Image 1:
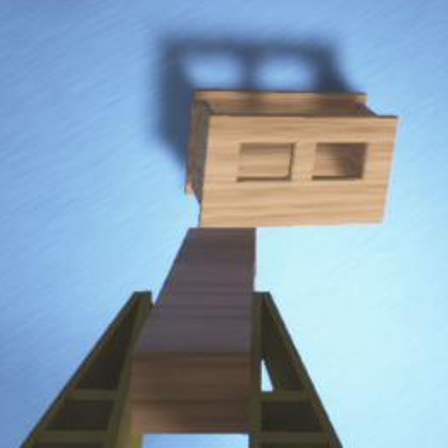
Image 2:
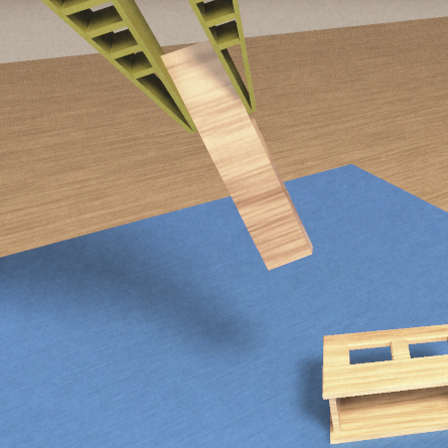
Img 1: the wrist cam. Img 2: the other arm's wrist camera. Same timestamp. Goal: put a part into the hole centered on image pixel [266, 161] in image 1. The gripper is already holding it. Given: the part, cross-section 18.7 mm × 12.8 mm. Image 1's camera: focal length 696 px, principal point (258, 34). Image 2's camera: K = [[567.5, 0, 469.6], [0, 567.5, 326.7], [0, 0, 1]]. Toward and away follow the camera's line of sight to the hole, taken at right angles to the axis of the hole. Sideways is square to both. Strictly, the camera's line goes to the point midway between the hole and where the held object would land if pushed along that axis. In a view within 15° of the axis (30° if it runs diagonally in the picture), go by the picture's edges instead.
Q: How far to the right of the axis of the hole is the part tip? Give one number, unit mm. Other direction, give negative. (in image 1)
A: -25.5
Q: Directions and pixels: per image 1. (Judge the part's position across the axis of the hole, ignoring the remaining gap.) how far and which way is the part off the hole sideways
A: 25.5 mm left
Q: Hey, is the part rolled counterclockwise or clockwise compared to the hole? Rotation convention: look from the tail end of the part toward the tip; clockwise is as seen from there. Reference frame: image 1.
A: Counterclockwise
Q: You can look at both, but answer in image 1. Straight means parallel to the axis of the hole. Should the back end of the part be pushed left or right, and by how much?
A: Right, 6.9°
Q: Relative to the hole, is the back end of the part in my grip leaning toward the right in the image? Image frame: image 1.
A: No
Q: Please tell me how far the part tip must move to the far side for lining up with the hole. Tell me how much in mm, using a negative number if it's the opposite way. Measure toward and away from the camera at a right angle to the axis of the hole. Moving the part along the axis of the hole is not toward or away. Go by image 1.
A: 12.8
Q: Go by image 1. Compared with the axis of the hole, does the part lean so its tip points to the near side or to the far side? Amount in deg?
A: 20.7° to the far side
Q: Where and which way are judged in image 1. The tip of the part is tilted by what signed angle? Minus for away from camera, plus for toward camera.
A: -20.7°
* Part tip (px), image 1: (222, 250)
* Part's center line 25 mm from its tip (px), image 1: (216, 279)
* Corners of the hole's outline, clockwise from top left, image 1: (241, 142), (294, 142), (290, 179), (237, 180)
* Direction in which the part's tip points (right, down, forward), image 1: [0.01, 0.04, 1.00]
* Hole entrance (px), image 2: (370, 352)
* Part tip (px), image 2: (291, 258)
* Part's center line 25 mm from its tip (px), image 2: (263, 201)
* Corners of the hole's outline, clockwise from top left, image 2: (348, 345), (389, 341), (392, 359), (349, 363)
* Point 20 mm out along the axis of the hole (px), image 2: (366, 318)
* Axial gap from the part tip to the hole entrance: 56.0 mm
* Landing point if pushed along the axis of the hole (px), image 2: (310, 362)
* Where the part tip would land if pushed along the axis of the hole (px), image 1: (188, 169)
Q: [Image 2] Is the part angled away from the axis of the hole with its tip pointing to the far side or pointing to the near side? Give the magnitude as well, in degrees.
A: 15.1° to the near side
